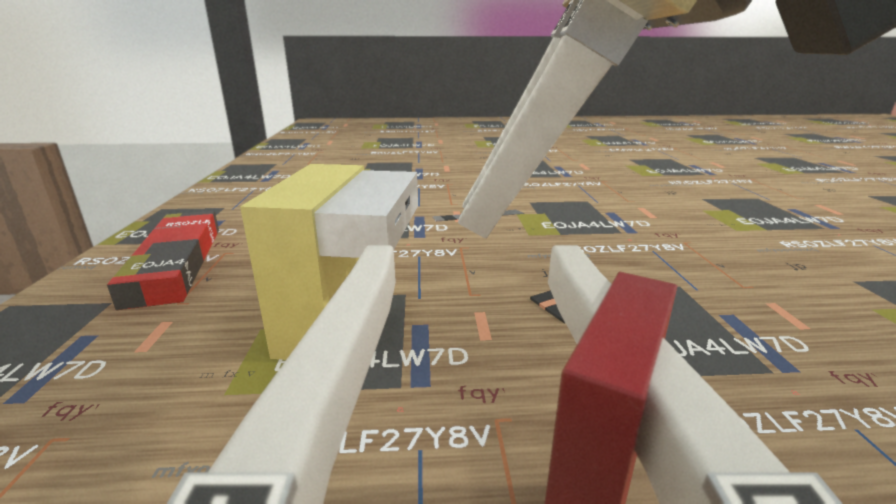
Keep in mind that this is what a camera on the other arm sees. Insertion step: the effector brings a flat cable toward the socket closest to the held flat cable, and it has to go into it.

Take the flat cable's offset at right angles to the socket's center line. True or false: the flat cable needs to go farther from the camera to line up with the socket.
False

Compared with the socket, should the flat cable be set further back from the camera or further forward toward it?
Further forward

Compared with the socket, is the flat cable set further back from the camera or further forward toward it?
Further back

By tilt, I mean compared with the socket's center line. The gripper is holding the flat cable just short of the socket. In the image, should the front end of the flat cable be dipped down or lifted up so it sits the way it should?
up

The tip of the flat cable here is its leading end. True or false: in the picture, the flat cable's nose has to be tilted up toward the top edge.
True

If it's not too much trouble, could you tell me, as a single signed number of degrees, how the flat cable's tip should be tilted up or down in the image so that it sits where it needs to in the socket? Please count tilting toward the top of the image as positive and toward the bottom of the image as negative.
+7°

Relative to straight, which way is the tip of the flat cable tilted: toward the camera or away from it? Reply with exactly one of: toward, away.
toward

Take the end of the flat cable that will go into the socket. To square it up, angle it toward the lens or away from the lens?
Away from the lens

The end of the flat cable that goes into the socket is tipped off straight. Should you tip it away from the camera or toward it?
away
